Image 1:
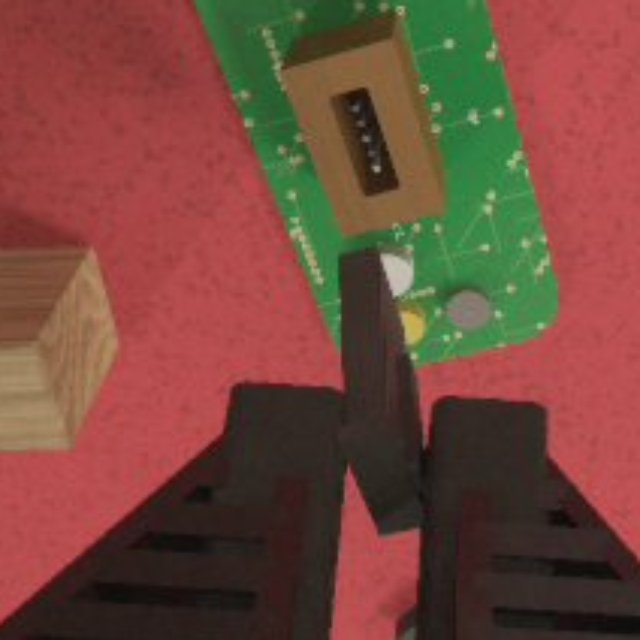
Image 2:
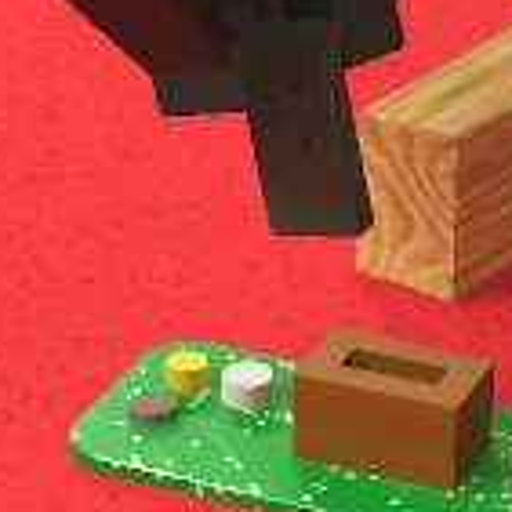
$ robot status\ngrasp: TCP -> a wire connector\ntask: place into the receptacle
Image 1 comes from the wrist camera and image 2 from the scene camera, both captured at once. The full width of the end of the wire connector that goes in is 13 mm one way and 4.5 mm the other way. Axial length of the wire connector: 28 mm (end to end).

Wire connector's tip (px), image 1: [372, 292]
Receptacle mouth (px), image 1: [365, 143]
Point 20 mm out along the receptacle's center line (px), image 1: [353, 219]
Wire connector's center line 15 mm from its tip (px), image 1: [379, 389]
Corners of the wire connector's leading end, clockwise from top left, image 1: [336, 253], [377, 243], [405, 329], [367, 338]
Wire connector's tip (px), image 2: [322, 229]
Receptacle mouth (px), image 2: [394, 367]
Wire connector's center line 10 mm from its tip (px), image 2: [308, 157]
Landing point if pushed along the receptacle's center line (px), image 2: [321, 344]
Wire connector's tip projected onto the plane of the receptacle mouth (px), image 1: [379, 225]
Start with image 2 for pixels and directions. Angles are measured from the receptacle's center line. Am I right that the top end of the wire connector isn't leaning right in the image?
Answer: Yes
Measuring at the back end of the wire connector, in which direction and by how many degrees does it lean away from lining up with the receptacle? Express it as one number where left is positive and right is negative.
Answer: +11°
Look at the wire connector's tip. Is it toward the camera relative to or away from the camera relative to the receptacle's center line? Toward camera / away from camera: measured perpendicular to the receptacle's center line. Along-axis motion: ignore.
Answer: Away
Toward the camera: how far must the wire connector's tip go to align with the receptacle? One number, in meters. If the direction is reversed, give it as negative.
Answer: 0.0056
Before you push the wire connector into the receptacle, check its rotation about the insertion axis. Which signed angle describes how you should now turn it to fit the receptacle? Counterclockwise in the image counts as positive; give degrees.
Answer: +3°
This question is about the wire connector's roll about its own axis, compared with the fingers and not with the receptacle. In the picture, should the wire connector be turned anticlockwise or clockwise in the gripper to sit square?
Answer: clockwise
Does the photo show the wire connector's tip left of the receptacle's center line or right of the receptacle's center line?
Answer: Left
